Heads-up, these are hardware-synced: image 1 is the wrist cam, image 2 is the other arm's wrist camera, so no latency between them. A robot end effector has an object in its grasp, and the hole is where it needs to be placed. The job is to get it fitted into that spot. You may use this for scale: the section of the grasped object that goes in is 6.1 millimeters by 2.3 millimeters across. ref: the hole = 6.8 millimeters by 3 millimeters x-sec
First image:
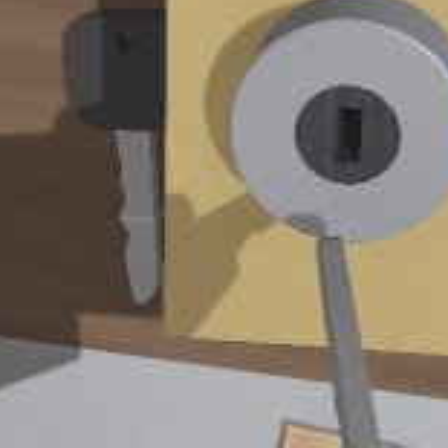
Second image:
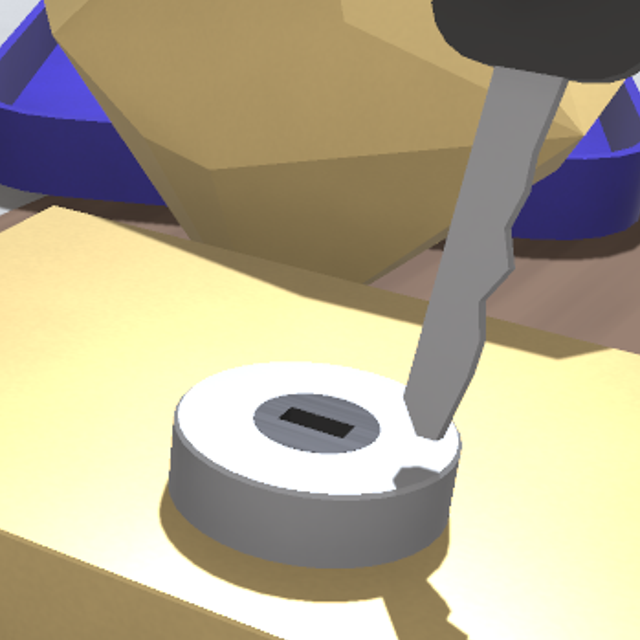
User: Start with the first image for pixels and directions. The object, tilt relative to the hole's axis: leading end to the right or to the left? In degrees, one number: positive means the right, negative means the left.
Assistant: -18
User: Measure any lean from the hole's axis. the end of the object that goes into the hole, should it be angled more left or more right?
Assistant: right
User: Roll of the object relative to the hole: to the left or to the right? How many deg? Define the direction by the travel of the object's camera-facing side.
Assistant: left, 1 degree
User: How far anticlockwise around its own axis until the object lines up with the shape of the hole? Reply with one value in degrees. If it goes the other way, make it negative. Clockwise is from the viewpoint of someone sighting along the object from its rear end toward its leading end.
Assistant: -1
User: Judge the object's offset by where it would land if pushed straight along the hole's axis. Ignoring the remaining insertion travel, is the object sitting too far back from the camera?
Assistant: Yes.
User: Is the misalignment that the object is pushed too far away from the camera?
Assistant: Yes
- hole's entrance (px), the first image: (347, 135)
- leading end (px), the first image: (327, 244)
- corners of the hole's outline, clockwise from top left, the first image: (335, 106), (362, 108), (359, 163), (333, 161)
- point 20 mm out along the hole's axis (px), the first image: (307, 275)
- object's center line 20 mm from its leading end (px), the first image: (354, 413)
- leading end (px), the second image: (429, 437)
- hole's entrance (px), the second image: (316, 422)
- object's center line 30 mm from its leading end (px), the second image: (524, 102)
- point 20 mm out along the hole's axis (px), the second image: (343, 225)
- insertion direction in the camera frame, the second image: [-0.01, 0.85, 0.52]
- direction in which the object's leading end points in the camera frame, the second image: [-0.19, 0.94, 0.28]
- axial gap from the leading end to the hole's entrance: 2.8 mm
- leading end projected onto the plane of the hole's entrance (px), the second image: (424, 463)
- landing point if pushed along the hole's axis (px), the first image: (332, 226)
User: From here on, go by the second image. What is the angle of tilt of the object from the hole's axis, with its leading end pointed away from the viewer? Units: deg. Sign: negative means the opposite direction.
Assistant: -17
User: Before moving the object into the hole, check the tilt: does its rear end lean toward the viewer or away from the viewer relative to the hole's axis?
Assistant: away
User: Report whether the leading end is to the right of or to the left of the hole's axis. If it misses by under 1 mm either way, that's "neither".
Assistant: right
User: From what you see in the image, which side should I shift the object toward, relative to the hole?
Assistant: The left
